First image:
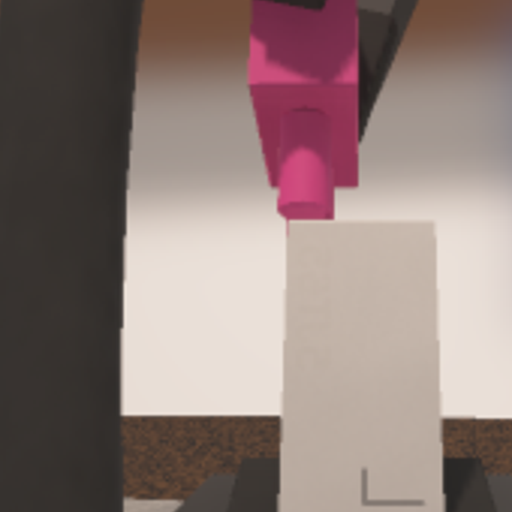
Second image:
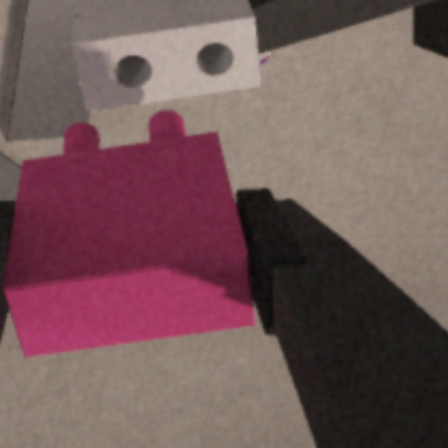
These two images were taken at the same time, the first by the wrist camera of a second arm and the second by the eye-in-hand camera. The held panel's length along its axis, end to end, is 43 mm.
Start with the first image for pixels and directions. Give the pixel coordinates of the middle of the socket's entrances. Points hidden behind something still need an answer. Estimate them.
(360,269)
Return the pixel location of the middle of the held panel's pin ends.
(307,237)
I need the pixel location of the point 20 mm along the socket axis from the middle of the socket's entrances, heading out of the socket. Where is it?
(360,124)
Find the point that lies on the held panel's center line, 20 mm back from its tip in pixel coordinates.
(309,106)
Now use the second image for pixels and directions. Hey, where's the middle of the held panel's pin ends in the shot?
(123,128)
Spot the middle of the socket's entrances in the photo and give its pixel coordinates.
(173,65)
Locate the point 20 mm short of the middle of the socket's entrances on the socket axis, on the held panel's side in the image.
(183,124)
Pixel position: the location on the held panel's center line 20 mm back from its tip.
(126,198)
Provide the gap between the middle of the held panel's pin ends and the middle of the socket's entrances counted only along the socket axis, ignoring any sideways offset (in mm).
9
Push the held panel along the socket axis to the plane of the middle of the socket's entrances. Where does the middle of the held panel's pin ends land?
(123,104)
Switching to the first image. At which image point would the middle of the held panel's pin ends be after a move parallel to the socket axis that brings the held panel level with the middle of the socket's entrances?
(305,296)
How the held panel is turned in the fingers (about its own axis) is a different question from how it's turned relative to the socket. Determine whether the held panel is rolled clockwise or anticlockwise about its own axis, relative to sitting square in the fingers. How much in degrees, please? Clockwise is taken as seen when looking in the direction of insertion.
7° anticlockwise
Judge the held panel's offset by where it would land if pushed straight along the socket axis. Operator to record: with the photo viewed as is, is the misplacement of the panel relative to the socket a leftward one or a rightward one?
Leftward
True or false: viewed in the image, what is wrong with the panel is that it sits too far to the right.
False
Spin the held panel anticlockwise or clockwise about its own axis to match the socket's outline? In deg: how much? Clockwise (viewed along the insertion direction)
0°
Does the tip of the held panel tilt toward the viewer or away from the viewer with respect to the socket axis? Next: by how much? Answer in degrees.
0°
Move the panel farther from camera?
No
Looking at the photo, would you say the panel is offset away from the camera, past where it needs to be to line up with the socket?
Yes
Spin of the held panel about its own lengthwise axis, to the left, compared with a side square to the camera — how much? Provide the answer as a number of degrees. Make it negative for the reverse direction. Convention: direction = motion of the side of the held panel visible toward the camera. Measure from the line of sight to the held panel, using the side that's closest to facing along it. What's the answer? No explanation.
3
